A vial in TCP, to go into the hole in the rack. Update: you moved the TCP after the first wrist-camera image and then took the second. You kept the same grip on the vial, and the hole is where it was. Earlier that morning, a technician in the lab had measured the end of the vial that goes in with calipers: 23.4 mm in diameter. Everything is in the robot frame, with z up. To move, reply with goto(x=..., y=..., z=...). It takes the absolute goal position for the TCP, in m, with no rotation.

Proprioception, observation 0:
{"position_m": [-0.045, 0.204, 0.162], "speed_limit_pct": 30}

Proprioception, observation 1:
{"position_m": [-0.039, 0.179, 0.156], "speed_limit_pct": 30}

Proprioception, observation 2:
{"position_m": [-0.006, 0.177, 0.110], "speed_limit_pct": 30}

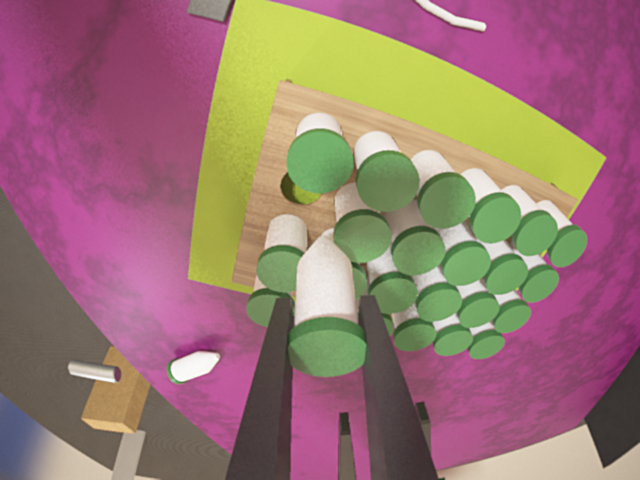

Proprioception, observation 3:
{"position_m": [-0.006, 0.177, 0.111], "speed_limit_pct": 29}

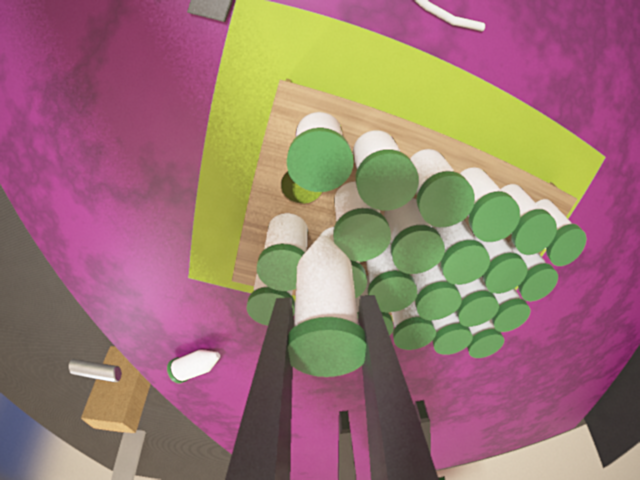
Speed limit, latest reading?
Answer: 29%
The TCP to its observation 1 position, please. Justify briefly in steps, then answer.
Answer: Now at [-0.006, 0.177, 0.111]
Move by [-0.033, 0.002, 0.045]
x: -0.006 - 0.033 = -0.039
y: 0.177 + 0.002 = 0.179
z: 0.111 + 0.045 = 0.156
Answer: goto(x=-0.039, y=0.179, z=0.156)
